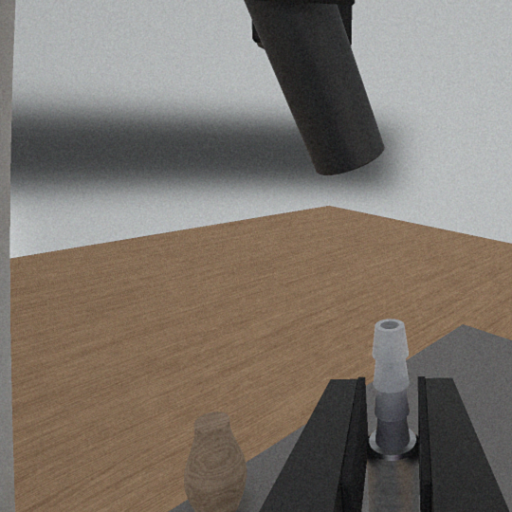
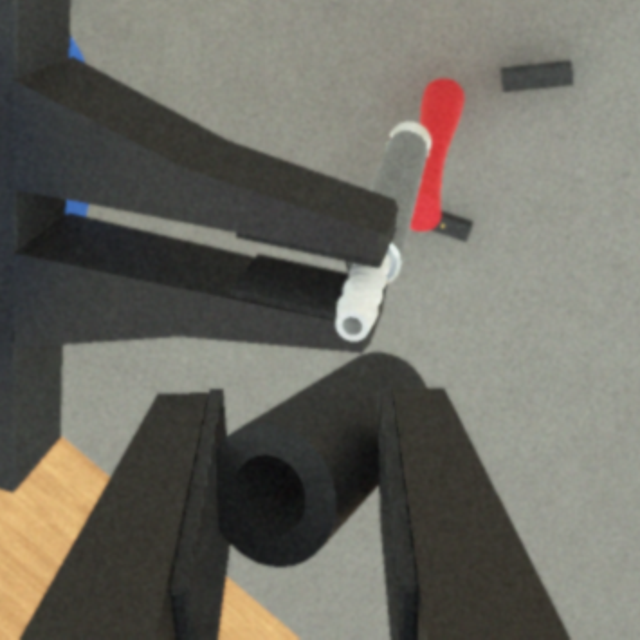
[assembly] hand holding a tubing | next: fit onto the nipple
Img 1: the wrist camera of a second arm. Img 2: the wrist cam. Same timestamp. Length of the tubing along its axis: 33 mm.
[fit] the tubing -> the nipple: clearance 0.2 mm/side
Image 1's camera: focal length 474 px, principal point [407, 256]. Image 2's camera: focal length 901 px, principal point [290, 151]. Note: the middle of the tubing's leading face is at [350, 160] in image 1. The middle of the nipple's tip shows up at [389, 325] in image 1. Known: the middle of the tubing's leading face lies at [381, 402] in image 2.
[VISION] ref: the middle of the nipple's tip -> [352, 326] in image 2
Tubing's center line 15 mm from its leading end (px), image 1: [316, 68]
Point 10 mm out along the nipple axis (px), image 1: [388, 269]
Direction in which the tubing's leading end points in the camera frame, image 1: [0.29, 0.83, 0.48]
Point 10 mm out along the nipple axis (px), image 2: [341, 360]
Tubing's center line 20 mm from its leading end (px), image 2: [322, 451]
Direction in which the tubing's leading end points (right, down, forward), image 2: [0.39, 0.02, 0.92]
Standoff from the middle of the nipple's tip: 26.9 mm
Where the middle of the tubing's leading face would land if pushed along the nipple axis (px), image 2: [404, 299]
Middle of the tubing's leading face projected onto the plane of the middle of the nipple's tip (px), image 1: [357, 309]
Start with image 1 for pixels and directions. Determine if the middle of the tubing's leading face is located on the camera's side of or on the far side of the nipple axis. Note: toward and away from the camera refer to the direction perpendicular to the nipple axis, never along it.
Far side
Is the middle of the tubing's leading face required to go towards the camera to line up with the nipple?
Yes
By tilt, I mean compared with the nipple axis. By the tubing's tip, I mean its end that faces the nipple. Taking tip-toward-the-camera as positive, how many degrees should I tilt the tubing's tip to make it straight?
12 degrees
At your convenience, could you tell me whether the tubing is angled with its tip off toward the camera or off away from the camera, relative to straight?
Away
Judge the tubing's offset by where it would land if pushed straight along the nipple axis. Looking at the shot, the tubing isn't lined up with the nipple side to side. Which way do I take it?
Right
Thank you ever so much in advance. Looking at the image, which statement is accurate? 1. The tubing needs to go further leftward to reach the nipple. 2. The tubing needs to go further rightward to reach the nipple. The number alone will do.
2
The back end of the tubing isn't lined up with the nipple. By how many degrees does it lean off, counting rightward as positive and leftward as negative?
-17°
